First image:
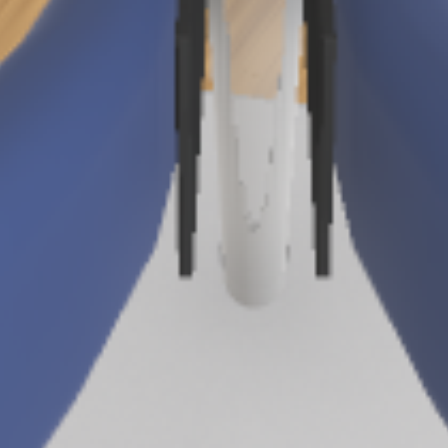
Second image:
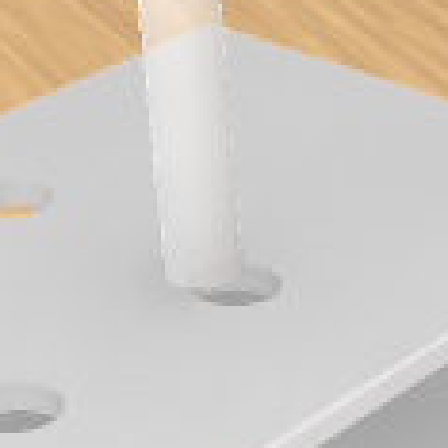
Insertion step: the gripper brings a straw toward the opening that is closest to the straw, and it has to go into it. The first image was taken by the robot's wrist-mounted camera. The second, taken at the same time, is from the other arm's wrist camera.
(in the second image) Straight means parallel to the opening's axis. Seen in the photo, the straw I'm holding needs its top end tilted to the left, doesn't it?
No
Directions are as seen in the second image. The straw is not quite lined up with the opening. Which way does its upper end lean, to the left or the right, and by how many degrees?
To the left, 4°
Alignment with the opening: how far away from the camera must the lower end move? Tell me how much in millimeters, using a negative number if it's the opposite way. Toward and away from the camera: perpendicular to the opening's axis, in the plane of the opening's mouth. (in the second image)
-1
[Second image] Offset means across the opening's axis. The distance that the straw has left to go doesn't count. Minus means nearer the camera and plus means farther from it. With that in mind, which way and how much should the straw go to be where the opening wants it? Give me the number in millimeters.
-1 mm
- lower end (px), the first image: (254, 278)
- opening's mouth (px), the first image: (253, 253)
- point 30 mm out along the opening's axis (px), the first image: (253, 139)
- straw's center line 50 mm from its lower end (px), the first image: (254, 125)
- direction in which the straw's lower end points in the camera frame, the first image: [0.05, 0.35, 0.94]
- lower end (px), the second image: (204, 272)
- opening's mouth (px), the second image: (235, 284)
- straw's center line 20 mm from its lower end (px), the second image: (181, 24)
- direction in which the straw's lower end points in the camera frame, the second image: [0.05, 0.91, 0.41]
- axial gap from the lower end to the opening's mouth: 0 mm
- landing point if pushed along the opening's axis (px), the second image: (205, 276)
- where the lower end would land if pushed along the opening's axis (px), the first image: (254, 279)
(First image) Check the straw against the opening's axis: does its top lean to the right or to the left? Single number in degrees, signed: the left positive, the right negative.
0
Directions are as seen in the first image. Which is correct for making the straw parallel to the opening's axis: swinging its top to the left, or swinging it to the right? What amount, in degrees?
0 deg
